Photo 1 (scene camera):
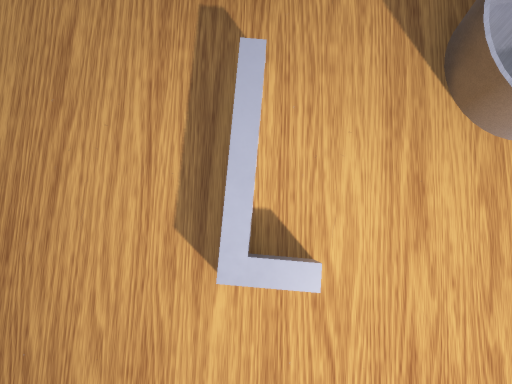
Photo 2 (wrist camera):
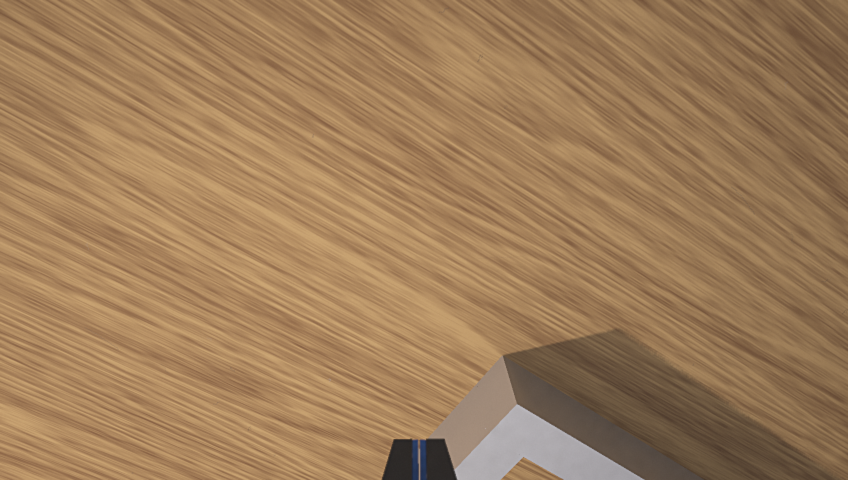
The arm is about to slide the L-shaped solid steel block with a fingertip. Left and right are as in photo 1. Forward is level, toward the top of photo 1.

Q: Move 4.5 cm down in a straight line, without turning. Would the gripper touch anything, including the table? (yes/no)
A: no
